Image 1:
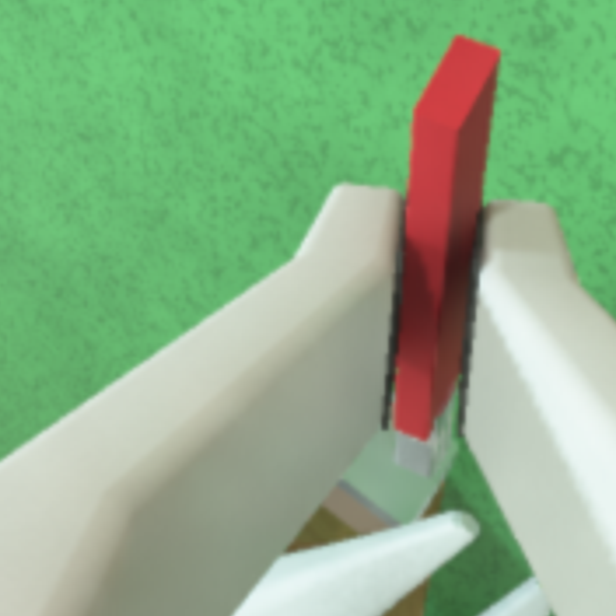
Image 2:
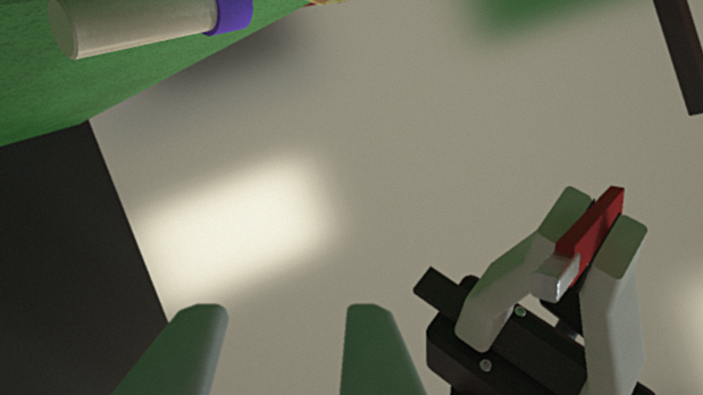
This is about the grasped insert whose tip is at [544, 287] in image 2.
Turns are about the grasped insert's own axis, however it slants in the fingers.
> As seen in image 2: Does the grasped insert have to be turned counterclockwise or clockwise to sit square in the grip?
Clockwise
